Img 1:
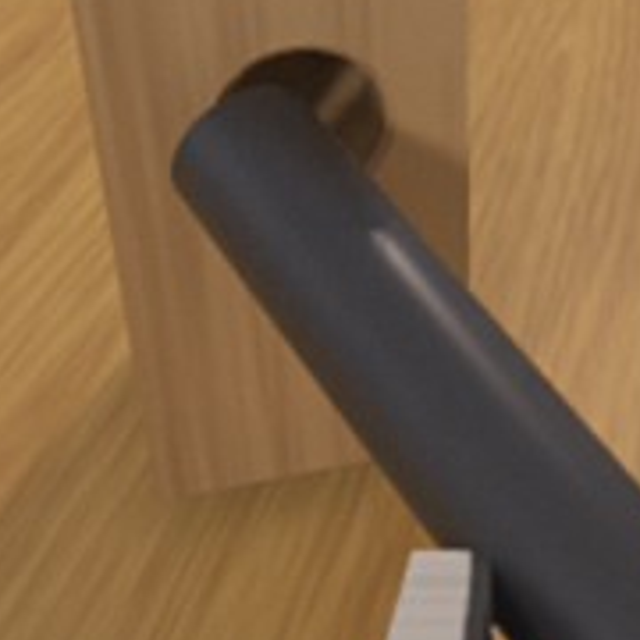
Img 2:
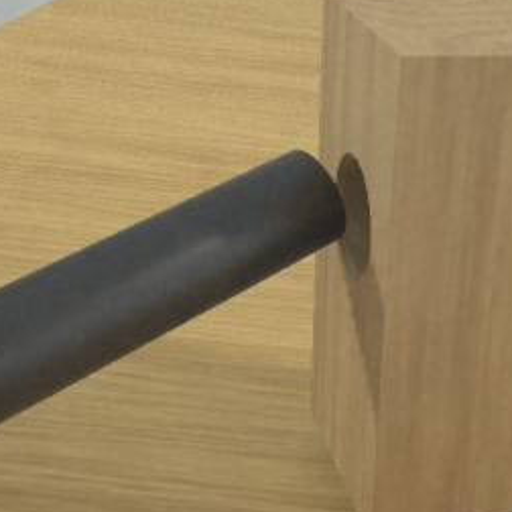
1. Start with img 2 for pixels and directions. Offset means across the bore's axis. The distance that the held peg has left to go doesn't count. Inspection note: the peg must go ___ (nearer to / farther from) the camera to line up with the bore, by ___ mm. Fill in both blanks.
Nearer to, 7.5 mm
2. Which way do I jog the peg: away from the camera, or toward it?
toward
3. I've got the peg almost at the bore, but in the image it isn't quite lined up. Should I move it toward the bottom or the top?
bottom
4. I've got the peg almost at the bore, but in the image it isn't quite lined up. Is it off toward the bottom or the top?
top
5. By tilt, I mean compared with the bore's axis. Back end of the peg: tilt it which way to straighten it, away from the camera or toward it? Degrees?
Away from the camera, 15°
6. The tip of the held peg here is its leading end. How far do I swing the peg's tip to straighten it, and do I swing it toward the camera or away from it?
15°, toward the camera
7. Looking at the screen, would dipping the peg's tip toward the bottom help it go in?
Yes
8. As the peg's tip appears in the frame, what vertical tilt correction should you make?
Tip tilted down
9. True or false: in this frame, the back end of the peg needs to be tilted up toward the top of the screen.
True
